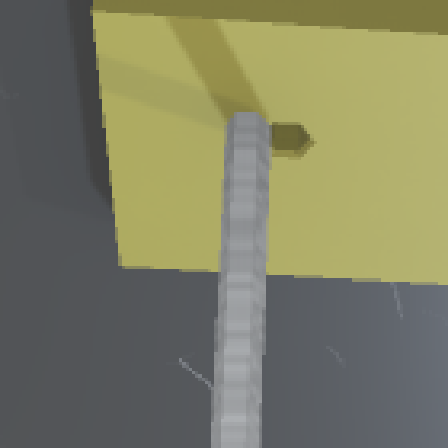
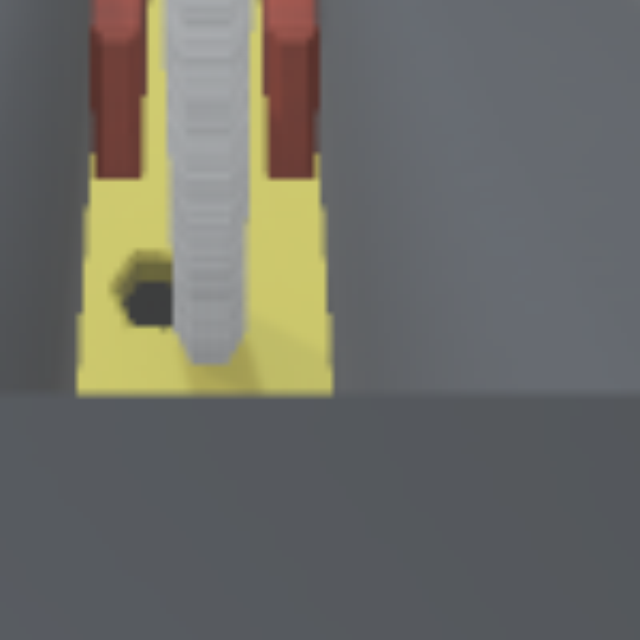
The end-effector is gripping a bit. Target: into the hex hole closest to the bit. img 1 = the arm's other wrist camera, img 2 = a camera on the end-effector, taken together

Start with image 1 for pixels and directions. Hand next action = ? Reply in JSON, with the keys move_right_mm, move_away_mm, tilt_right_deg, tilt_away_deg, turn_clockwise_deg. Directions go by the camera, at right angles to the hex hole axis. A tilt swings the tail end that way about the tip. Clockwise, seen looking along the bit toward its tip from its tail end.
{"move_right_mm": 2.9, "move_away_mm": 1.7, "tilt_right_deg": 0, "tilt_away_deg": 1, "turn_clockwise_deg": 5}
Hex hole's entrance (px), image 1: (286, 140)
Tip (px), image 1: (248, 124)
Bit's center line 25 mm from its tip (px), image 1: (237, 403)
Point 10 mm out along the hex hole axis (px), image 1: (282, 248)
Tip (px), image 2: (210, 332)
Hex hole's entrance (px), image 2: (154, 291)
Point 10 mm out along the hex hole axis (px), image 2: (152, 220)
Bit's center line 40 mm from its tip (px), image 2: (207, 29)
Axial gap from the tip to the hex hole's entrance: 0 mm
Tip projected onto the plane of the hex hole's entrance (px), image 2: (210, 333)
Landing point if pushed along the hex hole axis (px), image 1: (248, 122)
